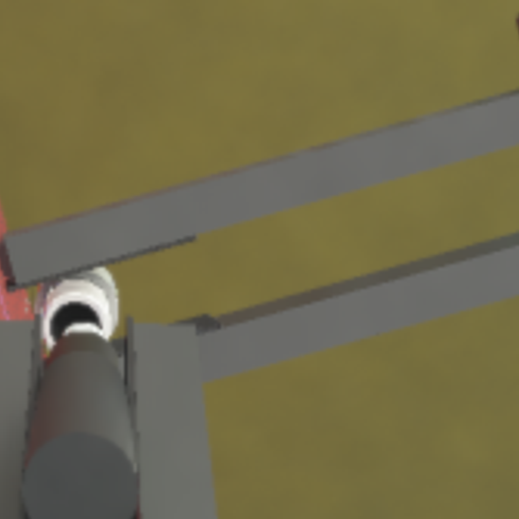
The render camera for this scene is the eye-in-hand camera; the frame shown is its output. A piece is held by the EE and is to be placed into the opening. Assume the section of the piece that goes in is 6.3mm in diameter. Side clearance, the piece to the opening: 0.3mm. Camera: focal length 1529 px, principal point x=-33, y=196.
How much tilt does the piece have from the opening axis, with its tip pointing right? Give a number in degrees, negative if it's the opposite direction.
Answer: 0.0
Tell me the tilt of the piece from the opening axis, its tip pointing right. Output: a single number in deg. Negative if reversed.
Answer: 0.0
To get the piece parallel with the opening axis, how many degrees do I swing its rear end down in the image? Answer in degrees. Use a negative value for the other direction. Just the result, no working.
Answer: 0.0
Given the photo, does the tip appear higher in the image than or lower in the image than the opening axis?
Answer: Lower
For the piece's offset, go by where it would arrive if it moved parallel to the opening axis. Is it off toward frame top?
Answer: No
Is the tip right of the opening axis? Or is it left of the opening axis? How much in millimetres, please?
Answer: Right, 1 mm
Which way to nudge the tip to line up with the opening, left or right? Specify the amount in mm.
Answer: Left, 1 mm
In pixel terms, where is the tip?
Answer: x=83, y=345
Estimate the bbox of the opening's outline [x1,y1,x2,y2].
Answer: [51, 303, 99, 351]
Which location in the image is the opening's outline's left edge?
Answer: x=51, y=327
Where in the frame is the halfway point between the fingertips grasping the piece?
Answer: x=82, y=362
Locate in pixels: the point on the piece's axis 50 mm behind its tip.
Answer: x=81, y=421
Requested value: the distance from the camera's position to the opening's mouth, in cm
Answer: 21.6 cm
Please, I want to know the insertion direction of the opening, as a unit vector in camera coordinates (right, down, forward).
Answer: [0.08, -0.06, 1.00]
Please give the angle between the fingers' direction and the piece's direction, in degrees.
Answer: 22.2 degrees
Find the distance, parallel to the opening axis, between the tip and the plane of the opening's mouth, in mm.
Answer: Can't tell exactly from nearly end-on: about 0 to 18 mm. A side view would help.
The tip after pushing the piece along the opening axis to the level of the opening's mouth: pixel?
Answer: x=83, y=334
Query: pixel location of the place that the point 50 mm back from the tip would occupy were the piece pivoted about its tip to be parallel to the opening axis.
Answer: x=81, y=421
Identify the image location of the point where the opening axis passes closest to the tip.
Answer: x=74, y=338
